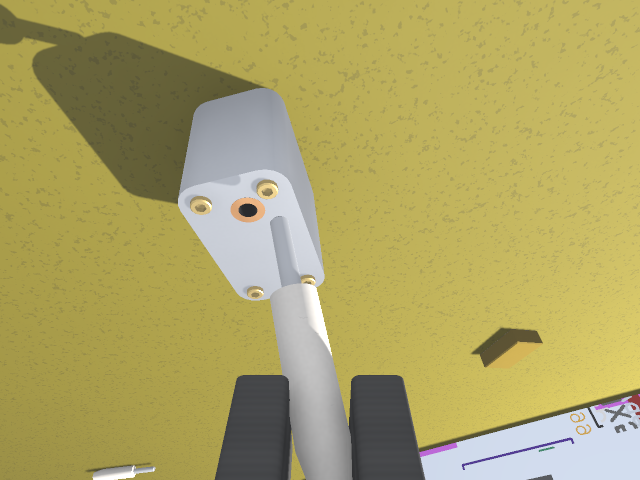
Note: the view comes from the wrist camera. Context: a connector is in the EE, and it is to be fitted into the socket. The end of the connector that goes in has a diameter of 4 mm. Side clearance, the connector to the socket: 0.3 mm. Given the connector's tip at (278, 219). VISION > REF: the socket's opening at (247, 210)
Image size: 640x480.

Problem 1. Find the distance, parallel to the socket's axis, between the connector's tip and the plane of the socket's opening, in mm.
9.6 mm

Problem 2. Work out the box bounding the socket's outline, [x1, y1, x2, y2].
[238, 203, 257, 216]

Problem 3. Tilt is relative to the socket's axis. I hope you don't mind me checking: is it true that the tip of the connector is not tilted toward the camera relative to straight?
No

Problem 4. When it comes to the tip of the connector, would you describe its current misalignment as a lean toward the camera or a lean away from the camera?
Toward

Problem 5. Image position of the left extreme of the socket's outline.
(238, 210)

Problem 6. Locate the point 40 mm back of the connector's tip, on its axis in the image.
(317, 413)

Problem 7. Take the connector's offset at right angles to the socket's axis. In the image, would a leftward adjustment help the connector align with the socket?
Yes

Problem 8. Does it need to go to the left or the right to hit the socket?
left

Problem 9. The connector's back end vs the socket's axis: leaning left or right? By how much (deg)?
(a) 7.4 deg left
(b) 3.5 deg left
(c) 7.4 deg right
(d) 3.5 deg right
c

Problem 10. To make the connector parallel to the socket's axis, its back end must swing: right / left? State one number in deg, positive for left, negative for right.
7.4

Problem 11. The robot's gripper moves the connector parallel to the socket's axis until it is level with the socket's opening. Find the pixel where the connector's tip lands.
(277, 190)

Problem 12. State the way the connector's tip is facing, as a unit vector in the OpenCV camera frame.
[-0.21, -0.83, 0.51]

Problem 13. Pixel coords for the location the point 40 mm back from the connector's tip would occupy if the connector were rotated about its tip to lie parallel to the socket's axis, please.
(287, 406)

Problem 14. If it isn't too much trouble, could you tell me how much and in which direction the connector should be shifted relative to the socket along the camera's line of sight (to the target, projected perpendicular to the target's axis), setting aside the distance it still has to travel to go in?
6.4 mm away from the camera

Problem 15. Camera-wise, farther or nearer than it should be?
Nearer

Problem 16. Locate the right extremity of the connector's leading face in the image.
(284, 219)

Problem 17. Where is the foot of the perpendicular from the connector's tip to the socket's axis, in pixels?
(247, 239)

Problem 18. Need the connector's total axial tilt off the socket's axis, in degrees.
11.8 deg
